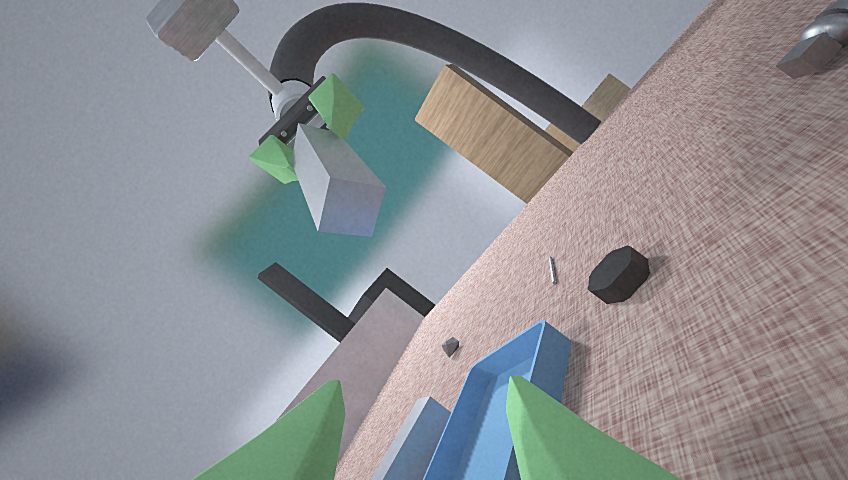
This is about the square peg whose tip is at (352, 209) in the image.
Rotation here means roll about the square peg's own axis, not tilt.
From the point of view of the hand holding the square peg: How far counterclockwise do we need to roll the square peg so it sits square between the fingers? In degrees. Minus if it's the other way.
31
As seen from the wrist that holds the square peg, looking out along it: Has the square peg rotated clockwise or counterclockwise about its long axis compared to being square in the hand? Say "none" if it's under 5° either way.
clockwise
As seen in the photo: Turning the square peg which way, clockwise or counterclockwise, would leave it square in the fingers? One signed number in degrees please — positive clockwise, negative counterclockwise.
31
